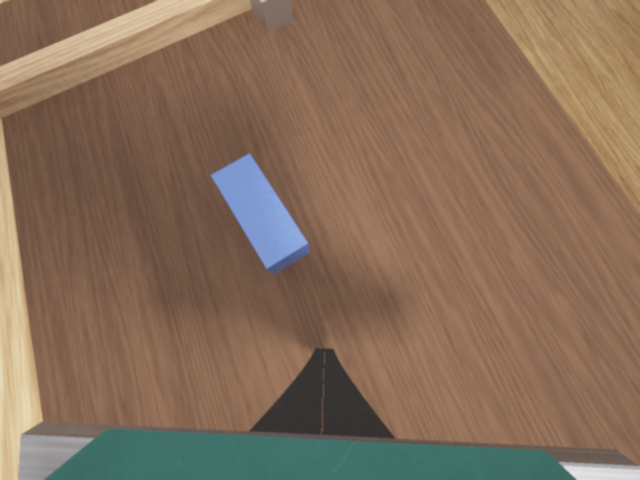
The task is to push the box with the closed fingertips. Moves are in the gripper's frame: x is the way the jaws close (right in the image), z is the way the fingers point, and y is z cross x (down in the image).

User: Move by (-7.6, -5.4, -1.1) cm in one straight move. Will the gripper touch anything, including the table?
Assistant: No.

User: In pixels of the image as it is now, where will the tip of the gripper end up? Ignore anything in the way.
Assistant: (165, 242)

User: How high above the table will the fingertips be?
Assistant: 3.4 cm
